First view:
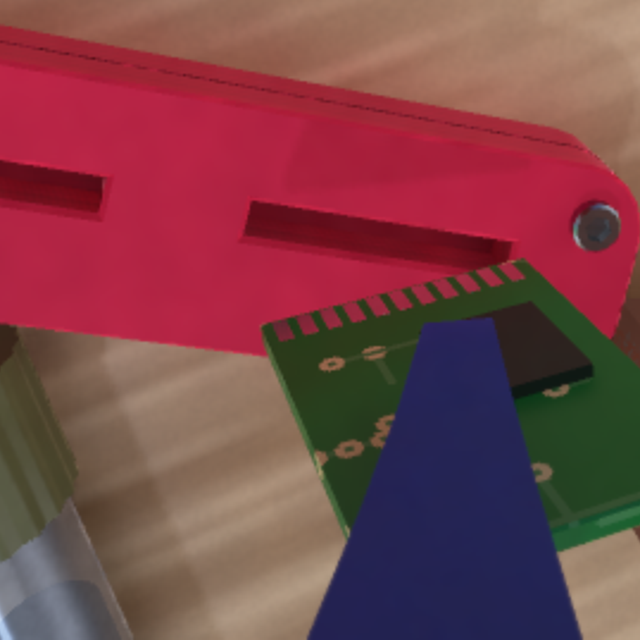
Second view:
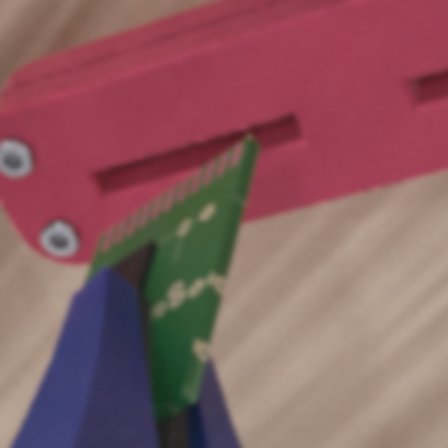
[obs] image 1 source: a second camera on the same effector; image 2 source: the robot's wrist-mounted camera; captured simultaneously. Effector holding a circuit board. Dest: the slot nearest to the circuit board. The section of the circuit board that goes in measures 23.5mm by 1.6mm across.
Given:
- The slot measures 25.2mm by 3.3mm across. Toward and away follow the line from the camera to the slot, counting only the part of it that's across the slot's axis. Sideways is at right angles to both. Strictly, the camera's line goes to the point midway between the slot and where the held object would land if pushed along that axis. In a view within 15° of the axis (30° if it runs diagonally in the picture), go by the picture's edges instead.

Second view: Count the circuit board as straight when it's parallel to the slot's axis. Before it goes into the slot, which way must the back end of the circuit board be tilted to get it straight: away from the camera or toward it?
The back end must be tilted 6° toward the camera.
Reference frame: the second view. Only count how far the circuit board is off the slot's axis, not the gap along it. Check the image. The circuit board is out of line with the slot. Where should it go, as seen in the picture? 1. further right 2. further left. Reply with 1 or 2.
1
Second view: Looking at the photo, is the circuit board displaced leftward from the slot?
Yes
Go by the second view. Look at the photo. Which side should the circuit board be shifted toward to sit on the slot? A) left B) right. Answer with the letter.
B
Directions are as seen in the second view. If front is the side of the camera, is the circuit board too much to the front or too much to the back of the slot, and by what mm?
Too much to the front, 1.2 mm.
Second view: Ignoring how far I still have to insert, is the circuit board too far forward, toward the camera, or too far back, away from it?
It's too far forward.
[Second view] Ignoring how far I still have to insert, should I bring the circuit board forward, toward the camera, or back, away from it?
I should bring it back.
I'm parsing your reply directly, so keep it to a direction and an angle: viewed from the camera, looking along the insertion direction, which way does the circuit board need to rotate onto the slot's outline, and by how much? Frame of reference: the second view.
clockwise 21°
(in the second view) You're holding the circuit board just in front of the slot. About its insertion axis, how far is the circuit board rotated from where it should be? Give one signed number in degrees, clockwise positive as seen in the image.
-21°
